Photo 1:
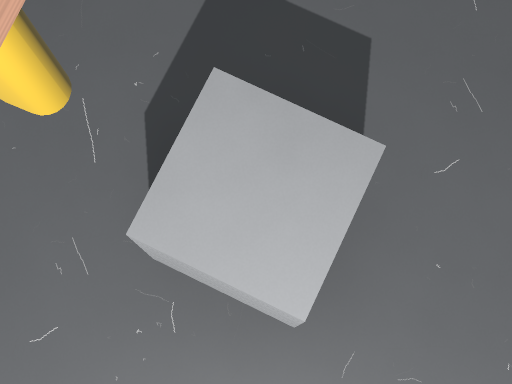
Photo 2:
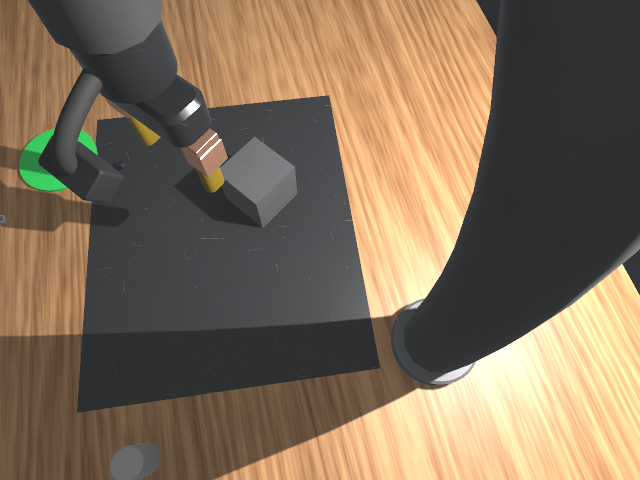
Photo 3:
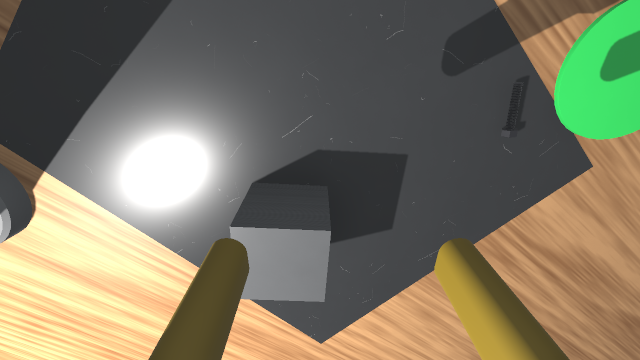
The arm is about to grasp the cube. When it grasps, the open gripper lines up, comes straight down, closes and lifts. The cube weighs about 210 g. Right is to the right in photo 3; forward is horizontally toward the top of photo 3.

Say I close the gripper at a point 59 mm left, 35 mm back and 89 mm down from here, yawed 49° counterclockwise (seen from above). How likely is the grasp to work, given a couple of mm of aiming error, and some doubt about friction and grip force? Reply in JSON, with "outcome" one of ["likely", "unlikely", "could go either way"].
{"outcome": "unlikely"}
